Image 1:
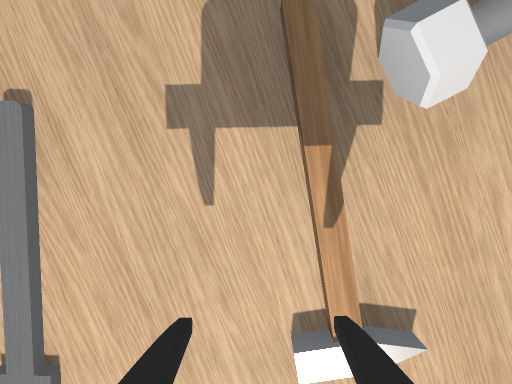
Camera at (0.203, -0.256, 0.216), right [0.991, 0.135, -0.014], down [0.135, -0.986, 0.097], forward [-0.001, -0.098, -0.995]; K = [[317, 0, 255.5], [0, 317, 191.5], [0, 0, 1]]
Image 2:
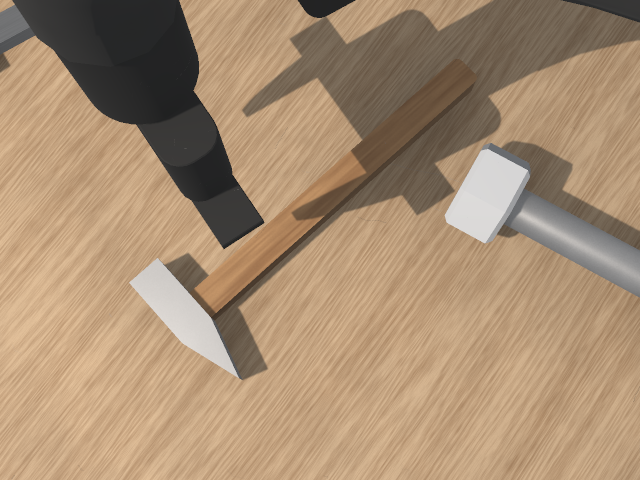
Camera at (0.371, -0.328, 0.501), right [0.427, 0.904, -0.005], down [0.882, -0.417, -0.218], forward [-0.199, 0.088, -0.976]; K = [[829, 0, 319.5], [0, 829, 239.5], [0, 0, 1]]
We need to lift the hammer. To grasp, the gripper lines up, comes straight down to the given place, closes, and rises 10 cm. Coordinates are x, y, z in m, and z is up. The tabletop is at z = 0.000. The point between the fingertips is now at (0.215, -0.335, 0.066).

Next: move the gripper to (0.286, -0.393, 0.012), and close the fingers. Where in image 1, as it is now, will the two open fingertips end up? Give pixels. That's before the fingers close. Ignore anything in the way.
(301, 378) and (404, 377)

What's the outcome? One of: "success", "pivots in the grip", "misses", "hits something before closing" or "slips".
hits something before closing
